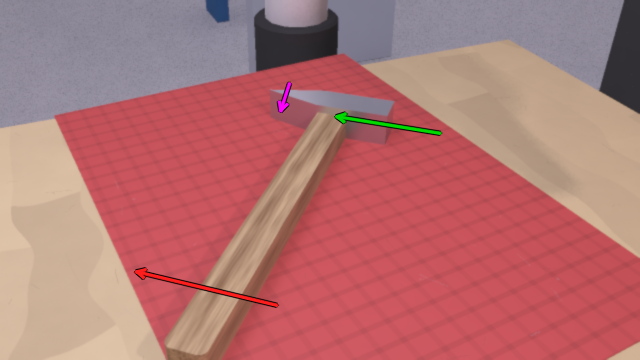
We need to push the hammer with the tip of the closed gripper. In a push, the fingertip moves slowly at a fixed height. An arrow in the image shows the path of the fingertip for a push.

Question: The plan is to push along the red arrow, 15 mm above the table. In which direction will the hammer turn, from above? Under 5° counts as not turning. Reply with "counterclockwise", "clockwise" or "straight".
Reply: clockwise
